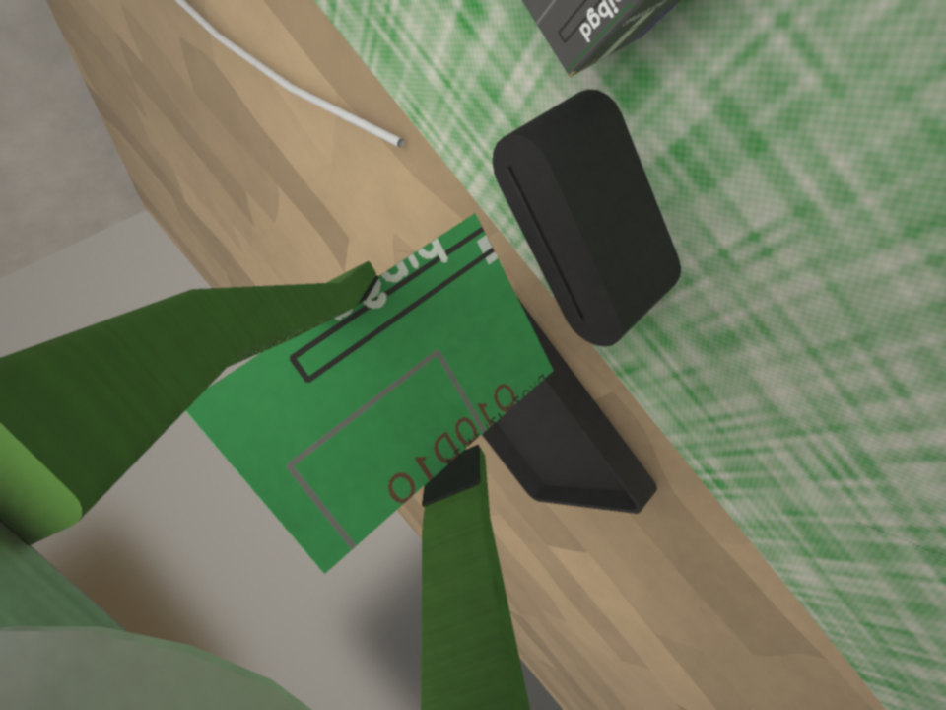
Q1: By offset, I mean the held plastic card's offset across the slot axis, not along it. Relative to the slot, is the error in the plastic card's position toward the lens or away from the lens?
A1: Toward the lens
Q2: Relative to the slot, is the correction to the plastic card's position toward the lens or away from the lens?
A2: Away from the lens
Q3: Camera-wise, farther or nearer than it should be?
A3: Nearer
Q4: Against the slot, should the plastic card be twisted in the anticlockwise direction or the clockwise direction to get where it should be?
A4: anticlockwise
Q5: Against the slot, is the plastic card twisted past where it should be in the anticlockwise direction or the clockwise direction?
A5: clockwise
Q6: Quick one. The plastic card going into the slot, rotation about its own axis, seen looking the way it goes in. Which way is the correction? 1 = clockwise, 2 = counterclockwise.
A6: 2
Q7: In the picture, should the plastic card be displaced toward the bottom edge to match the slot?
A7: No
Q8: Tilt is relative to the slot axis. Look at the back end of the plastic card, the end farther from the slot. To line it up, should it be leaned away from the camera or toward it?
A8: Toward it
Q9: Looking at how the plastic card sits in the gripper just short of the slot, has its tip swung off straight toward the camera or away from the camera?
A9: Its tip has swung 3° toward the camera.
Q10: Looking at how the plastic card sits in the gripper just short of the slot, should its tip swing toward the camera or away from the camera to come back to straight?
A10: Its tip should swing 3° away from the camera.
